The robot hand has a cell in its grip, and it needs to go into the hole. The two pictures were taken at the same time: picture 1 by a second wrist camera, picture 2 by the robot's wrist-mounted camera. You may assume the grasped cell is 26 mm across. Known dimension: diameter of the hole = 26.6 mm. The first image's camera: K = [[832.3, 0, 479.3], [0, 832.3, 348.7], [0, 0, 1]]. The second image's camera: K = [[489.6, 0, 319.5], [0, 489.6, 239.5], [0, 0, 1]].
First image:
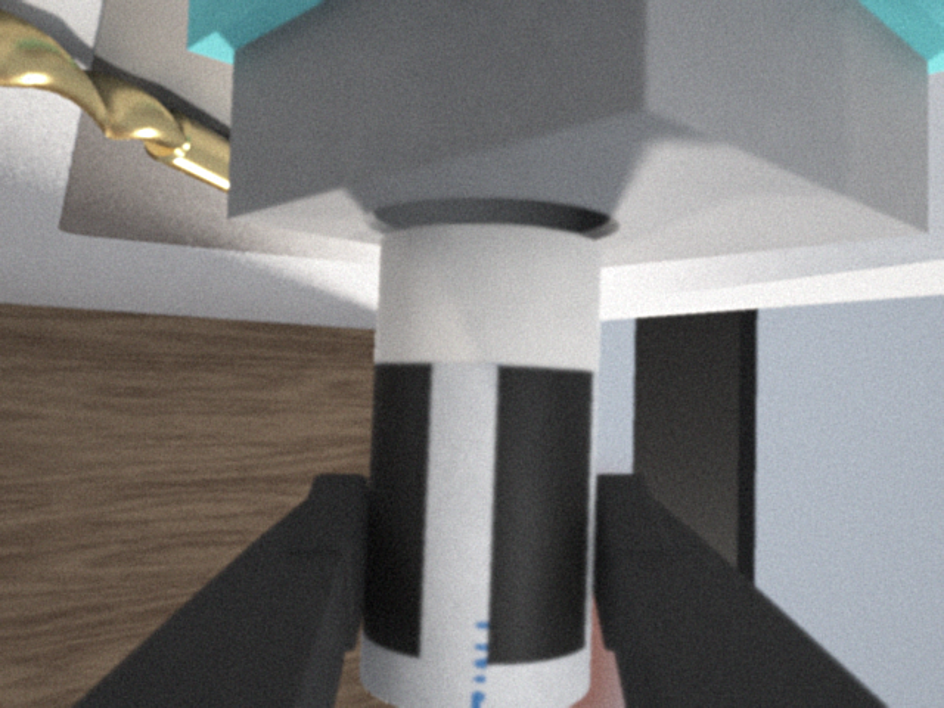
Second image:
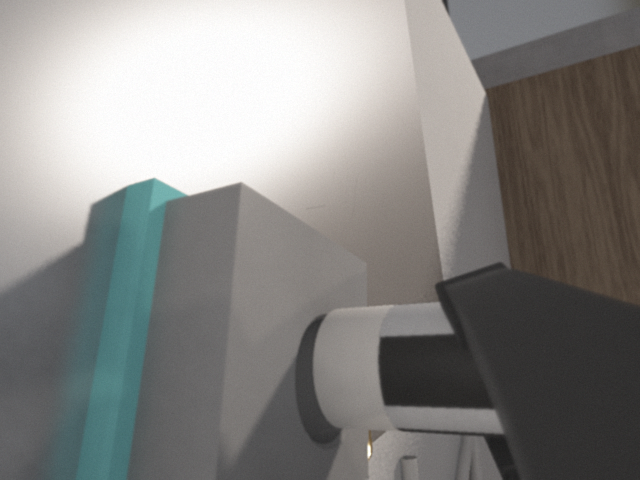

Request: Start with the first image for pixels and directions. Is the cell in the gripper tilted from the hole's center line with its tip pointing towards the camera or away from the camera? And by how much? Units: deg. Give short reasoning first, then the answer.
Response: Tip at (491, 244)
50 mm back along its center line: (474, 678)
If it were straight, that would be at (480, 676)
The difference has a component of 2.5 px towards the camera
At about 3.02 px/mm, that's 2.5 / 3.02 = 0.8 mm
Its rear end leans asin(0.8 / 50) = 1° that way, so its tip points away from the camera
Answer: 1 degree away
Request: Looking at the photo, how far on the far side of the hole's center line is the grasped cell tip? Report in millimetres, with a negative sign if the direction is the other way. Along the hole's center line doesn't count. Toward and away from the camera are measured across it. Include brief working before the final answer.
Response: The first image: tip at (491, 244), hole at (491, 226)
The second image: tip at (340, 366), hole at (329, 379)
Let g be the gap along the axis, d the offset away from the first image's camera, and s the offset to the right in the first image
s ≈ 0.0 mm
In the first image it looks 2.1 mm out along the axis: 0.98 g + 0.19 d = 2.1
In the second image it looks -2.7 mm across the axis (down is positive): -0.65 d - 0.76 s = -2.7
Solving: g = 1.3 mm, d = 4.2 mm
Answer: +4.2
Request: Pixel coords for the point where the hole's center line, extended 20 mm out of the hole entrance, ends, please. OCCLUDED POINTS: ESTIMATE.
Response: (486, 404)
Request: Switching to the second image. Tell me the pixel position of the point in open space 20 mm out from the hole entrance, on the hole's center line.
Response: (416, 377)
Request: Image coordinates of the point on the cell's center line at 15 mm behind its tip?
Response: (403, 366)
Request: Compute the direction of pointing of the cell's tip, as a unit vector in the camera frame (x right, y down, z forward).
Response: [-0.87, 0.13, 0.48]
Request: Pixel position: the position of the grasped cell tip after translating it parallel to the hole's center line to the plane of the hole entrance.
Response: (335, 366)
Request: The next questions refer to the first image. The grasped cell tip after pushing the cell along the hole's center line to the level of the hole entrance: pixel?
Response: (491, 233)
